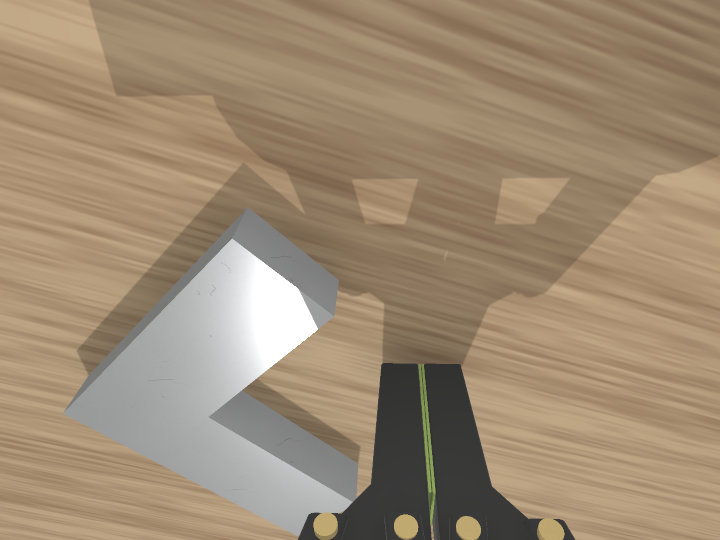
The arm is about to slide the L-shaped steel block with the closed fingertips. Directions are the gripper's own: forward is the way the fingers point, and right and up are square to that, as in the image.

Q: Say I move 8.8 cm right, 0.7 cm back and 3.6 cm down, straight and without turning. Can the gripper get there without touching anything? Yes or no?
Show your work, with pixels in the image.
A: Path of the gripper's tip: [420, 379] to [717, 487]
Height above the table: 0.4 cm to 1.1 cm
Nothing is in the way.
Answer: Yes

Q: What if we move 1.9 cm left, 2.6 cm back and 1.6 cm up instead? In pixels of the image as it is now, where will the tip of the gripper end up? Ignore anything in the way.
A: [338, 417]

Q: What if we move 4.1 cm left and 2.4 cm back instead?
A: [250, 452]

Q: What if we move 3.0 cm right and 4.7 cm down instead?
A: [507, 483]

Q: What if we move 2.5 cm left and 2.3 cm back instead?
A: [319, 451]

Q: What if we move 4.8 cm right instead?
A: [599, 382]

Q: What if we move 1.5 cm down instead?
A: [417, 416]
